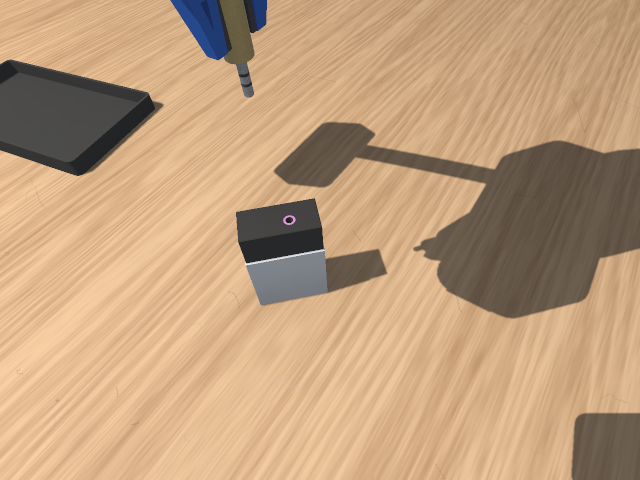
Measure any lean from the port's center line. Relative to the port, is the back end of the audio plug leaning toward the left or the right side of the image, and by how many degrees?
Toward the left side, 2 degrees

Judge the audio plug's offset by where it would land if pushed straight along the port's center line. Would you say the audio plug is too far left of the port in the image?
Yes
